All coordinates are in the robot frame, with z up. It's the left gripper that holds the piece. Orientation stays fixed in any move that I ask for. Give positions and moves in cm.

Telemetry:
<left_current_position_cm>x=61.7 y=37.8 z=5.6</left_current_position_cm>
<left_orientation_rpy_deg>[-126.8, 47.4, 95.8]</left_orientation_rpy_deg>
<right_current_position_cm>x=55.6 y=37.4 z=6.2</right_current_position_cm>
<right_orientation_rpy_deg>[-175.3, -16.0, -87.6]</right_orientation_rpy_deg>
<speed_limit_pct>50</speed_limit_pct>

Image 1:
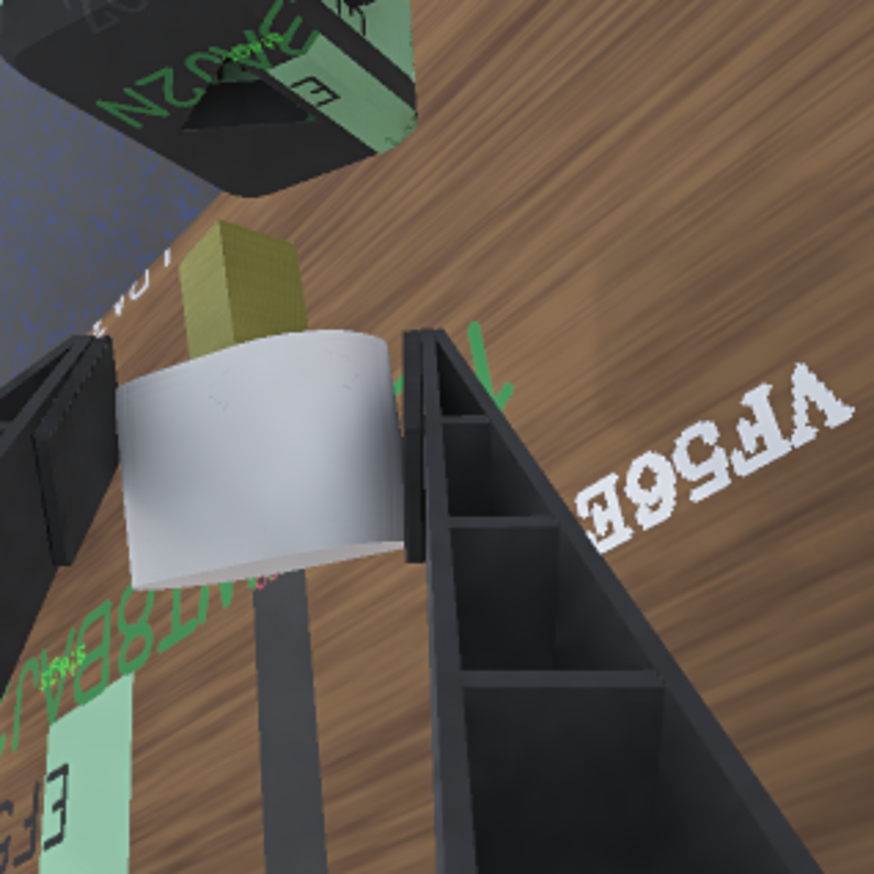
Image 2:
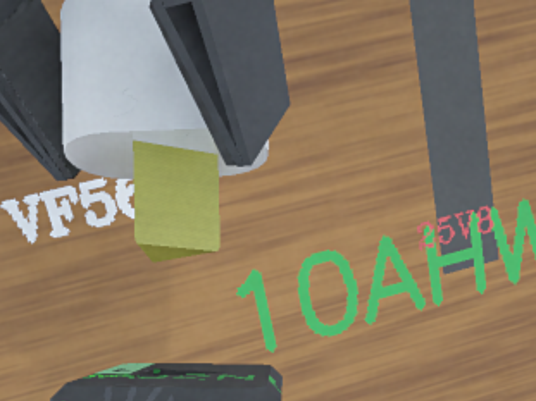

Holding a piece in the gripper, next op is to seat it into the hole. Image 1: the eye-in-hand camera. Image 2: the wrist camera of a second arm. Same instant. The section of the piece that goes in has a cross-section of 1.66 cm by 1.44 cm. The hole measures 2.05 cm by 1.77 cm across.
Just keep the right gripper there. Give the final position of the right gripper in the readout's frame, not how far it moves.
x=55.6 y=37.4 z=6.2
